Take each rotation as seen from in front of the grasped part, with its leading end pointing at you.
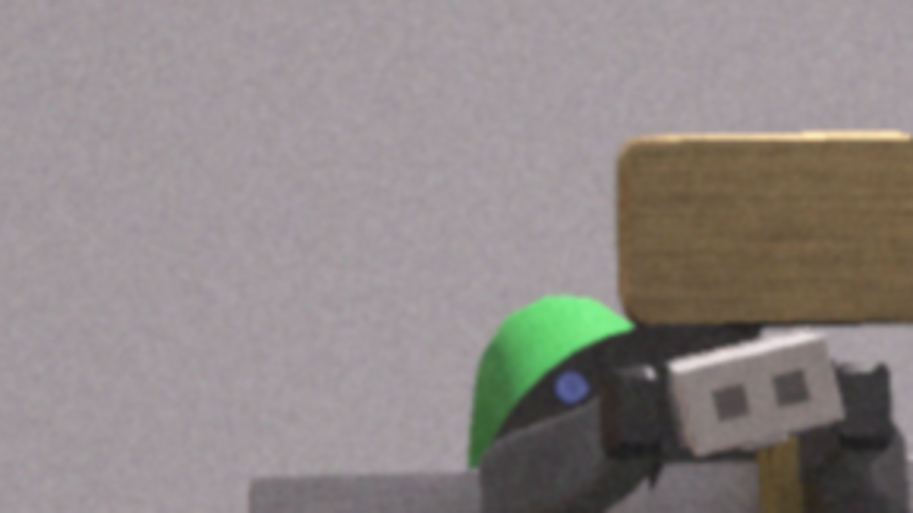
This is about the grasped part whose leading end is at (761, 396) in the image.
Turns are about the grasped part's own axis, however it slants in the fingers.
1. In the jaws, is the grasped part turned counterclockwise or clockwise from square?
Counterclockwise
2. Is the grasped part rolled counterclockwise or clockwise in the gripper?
Counterclockwise
